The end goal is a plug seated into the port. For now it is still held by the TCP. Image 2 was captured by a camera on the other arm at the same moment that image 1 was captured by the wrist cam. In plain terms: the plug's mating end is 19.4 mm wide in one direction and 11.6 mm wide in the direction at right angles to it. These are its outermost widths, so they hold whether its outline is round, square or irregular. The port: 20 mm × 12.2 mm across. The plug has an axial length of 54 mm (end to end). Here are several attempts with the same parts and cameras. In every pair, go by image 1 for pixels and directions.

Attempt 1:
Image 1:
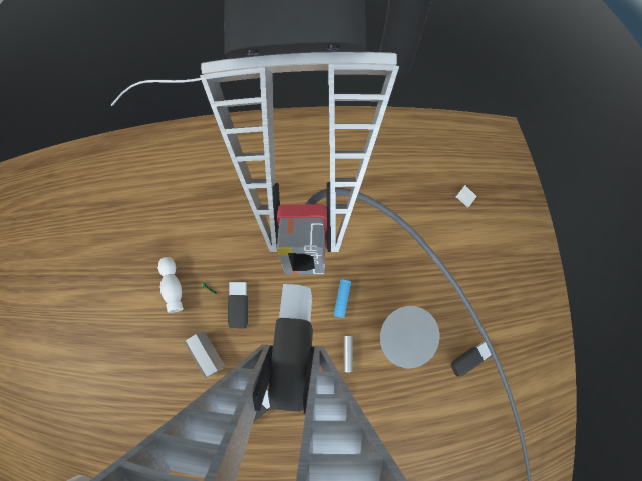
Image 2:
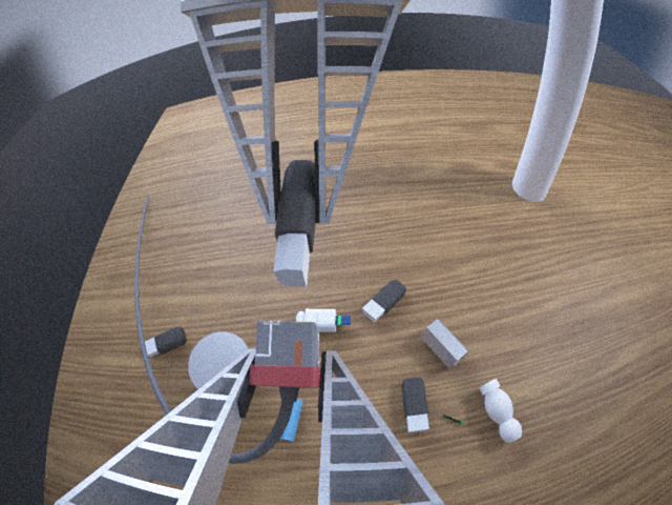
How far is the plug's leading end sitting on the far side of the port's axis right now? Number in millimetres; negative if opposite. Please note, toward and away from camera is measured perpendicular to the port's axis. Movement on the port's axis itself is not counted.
-7.4

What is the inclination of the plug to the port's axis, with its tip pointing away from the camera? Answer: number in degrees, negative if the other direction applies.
-2

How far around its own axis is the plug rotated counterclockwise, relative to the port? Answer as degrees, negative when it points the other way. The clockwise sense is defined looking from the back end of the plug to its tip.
0

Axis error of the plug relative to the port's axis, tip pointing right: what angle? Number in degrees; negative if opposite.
3
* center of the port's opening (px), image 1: [302, 262]

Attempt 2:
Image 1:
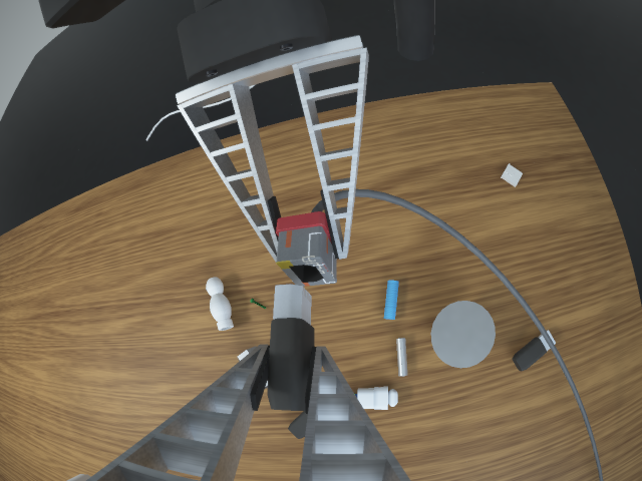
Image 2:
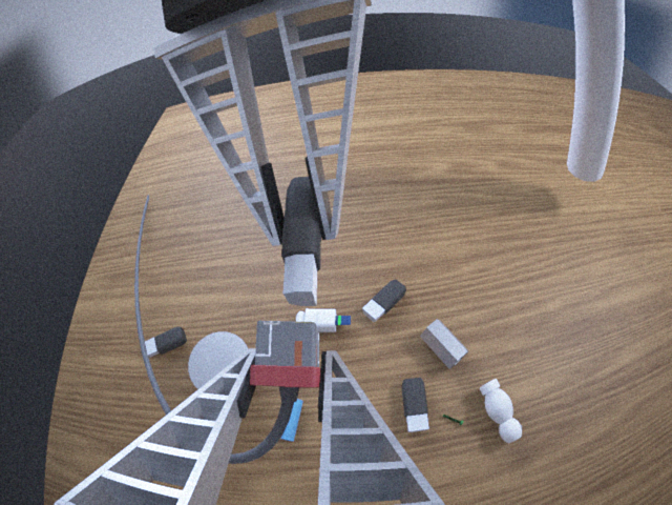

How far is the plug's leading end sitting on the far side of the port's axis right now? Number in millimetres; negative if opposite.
-3.4

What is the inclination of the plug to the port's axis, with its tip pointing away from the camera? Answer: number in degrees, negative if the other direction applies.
-2

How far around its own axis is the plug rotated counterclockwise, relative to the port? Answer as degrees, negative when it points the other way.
-1

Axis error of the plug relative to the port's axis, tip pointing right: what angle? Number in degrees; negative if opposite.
-1
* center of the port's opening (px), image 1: [307, 273]

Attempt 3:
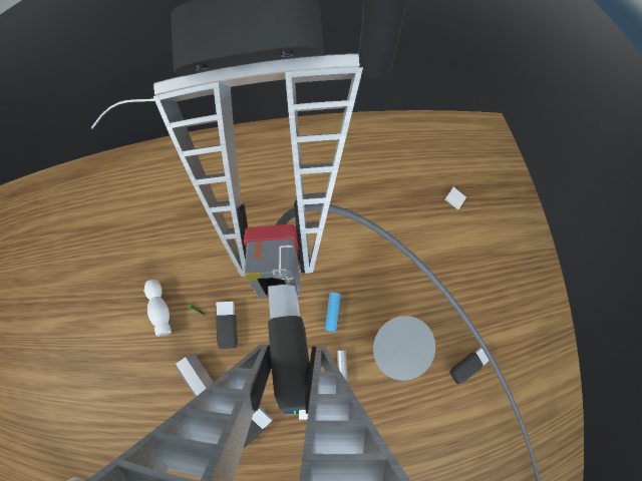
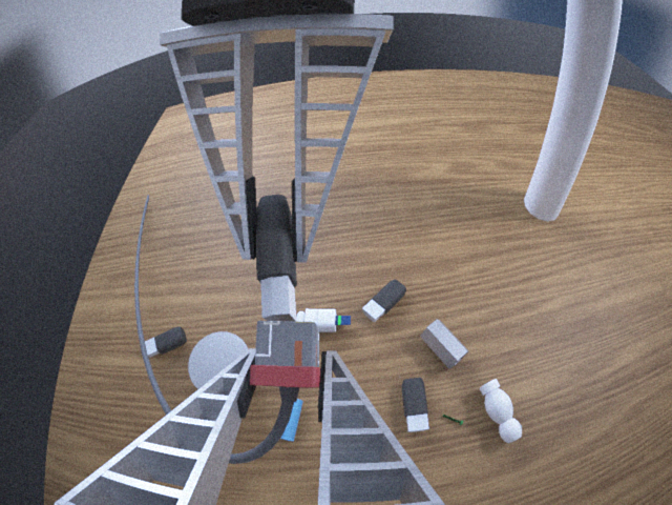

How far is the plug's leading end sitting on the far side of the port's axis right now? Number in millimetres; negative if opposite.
-0.7

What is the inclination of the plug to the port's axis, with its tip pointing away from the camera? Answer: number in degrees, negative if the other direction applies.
3

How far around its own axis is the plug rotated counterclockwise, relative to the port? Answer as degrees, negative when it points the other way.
-1

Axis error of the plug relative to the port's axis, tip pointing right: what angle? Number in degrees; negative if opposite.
-5
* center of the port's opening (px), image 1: [274, 286]

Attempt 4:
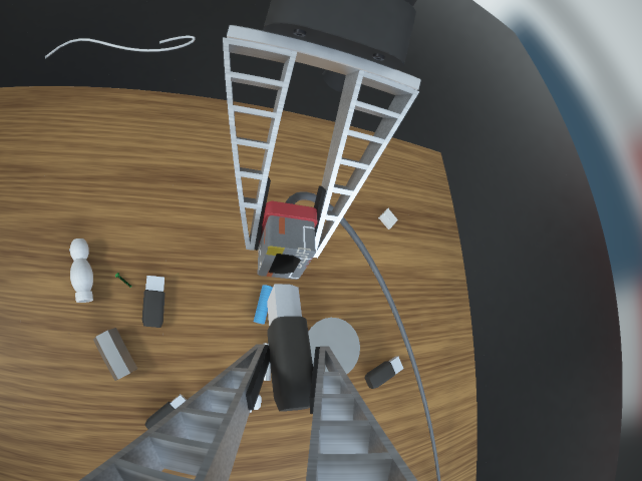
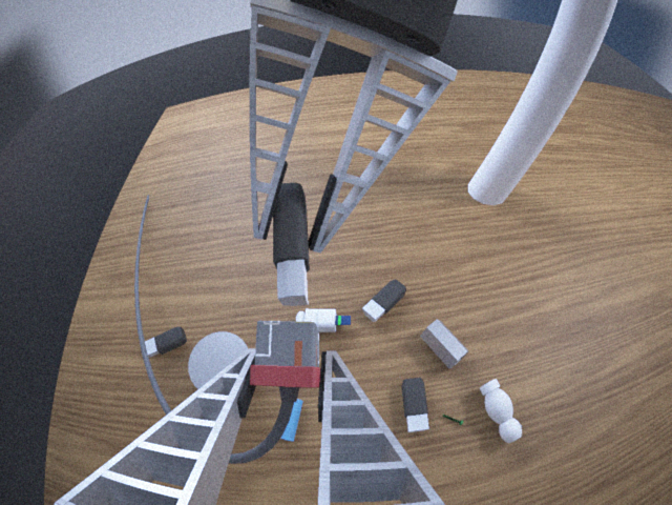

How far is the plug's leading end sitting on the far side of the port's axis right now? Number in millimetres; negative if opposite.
4.4

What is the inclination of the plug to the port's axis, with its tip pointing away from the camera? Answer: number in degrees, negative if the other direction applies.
2

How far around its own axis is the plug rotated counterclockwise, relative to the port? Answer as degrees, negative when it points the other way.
1

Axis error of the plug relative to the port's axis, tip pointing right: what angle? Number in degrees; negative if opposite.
-5
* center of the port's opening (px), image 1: [284, 264]

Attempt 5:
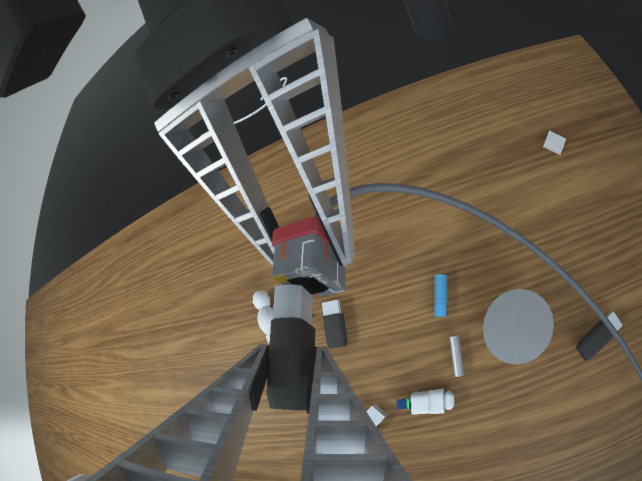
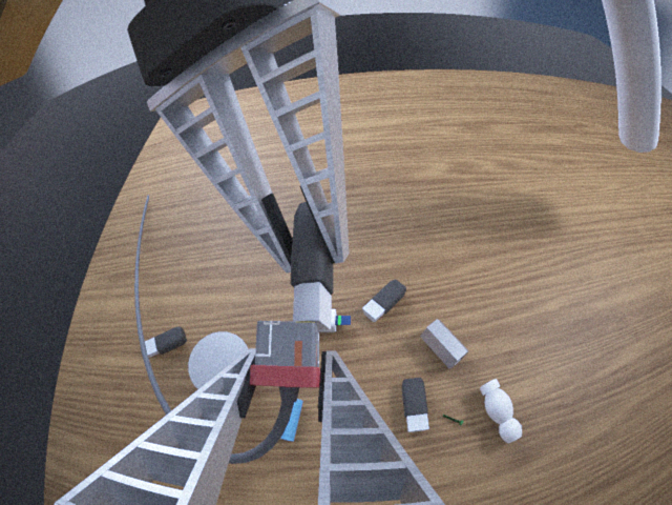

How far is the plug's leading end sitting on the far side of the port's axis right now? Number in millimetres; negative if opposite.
5.6

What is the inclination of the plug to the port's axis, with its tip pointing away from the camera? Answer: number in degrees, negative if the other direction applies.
0

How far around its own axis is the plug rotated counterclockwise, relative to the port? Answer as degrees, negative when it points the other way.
-12

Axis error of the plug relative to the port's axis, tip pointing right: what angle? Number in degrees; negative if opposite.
0
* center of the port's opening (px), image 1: [310, 285]
